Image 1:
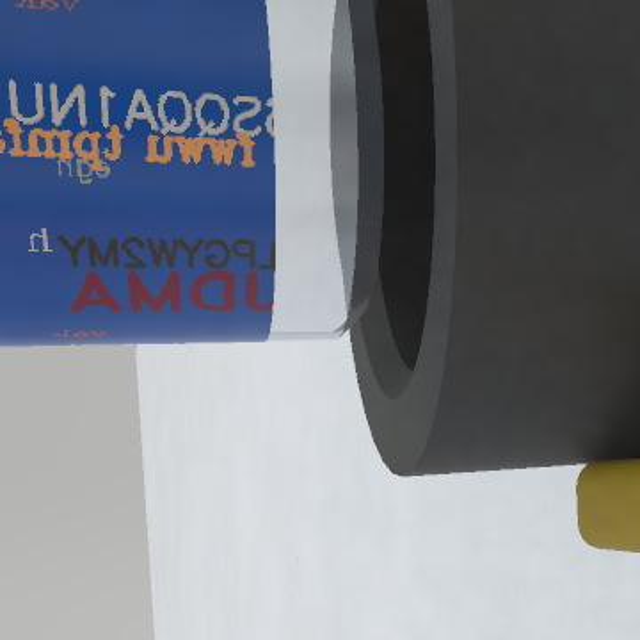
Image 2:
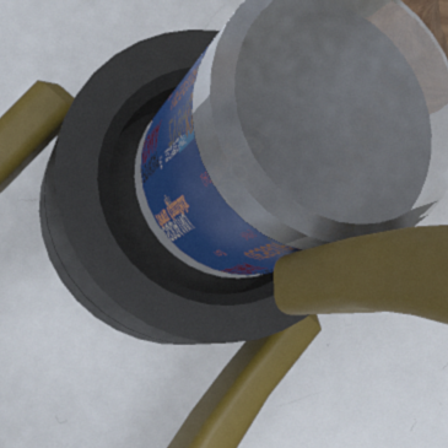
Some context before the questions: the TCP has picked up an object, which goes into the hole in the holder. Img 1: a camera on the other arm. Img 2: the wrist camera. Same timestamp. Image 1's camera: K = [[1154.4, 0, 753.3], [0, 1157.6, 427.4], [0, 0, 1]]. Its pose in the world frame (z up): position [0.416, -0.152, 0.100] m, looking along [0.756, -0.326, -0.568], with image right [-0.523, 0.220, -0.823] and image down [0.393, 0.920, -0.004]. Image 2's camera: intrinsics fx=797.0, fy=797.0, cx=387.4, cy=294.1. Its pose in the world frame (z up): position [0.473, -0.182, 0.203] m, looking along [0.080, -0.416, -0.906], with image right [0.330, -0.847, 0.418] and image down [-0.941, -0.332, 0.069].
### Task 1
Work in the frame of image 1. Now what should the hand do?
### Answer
It's lined up and straight, so push it straight in.
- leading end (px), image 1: (353, 141)
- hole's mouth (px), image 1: (381, 147)
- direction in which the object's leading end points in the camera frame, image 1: [0.89, -0.05, 0.45]
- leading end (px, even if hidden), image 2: (230, 184)
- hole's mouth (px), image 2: (224, 185)
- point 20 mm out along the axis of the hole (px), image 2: (264, 158)
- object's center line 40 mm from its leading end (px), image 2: (328, 119)
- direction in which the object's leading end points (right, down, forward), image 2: [-0.46, 0.07, 0.89]
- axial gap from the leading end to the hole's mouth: 0.2 cm
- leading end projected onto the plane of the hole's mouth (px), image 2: (227, 186)
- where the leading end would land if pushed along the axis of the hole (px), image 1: (380, 142)
